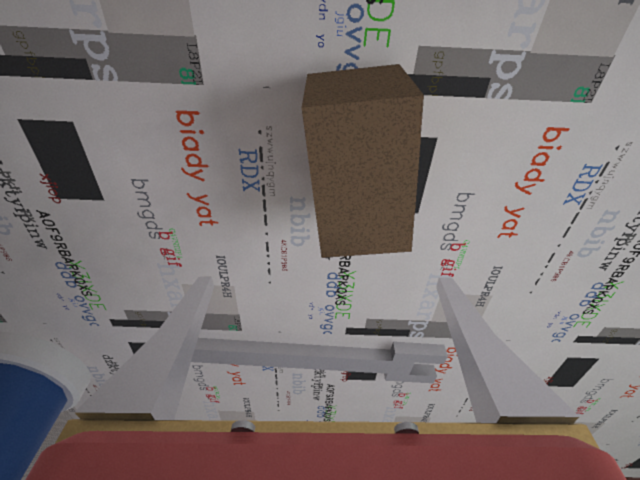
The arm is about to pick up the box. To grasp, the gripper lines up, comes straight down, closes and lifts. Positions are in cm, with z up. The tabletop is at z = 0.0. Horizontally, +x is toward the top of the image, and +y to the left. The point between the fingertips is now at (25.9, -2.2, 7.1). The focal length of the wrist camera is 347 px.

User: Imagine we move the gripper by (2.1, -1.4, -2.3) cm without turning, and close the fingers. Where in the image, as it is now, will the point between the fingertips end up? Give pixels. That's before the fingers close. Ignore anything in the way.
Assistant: (362, 196)

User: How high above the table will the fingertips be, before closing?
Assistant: 4.8 cm

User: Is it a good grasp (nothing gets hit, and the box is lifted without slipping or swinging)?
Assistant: No.
